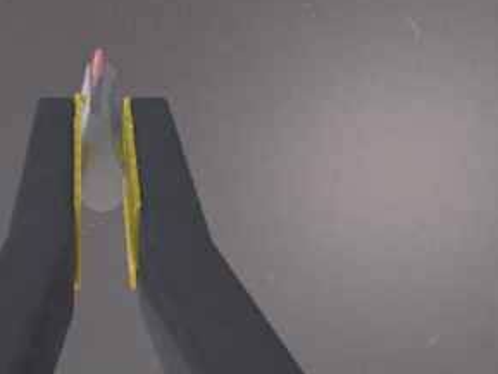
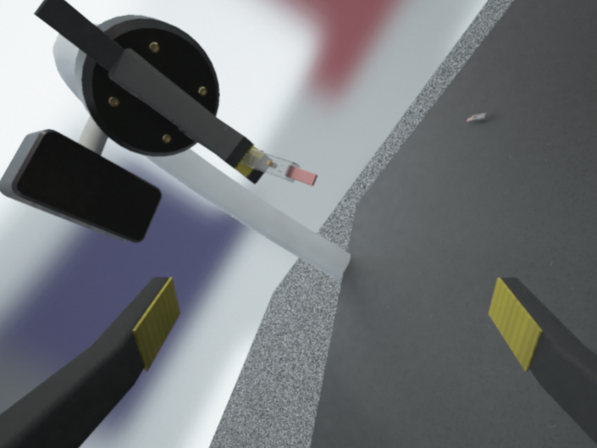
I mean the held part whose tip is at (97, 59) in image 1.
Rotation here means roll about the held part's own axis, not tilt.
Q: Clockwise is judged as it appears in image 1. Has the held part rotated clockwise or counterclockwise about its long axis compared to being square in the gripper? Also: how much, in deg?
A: 12 degrees clockwise
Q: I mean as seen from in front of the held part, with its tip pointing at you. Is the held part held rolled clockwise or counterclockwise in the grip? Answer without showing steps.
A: counterclockwise
